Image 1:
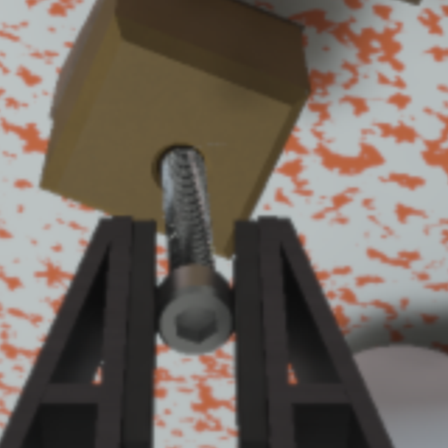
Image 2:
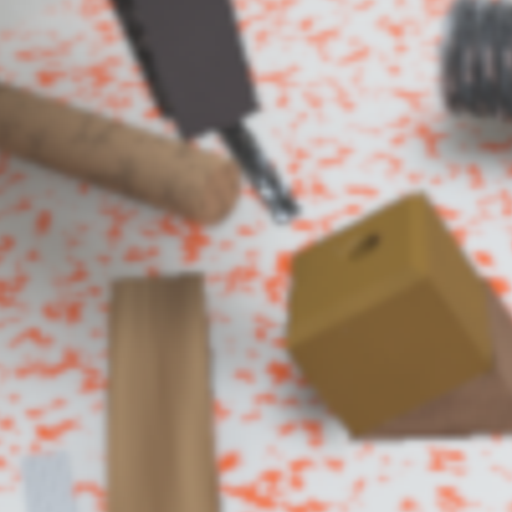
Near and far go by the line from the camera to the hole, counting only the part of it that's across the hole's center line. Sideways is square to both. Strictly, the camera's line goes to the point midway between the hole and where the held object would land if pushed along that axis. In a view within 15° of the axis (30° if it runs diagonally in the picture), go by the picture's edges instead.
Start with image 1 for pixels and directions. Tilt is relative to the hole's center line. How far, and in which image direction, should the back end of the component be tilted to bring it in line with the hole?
3° to the left
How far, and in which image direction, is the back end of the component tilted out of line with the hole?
3° to the right
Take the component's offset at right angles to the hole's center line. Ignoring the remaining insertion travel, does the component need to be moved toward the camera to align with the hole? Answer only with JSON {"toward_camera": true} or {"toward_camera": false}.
{"toward_camera": false}
